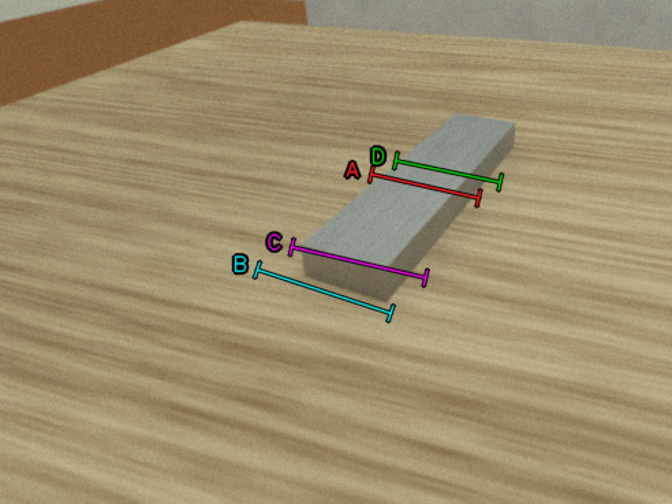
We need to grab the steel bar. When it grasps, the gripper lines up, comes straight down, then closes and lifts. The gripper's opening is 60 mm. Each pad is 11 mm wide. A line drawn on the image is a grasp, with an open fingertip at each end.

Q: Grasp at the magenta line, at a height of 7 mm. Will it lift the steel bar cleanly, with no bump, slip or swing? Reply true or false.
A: false
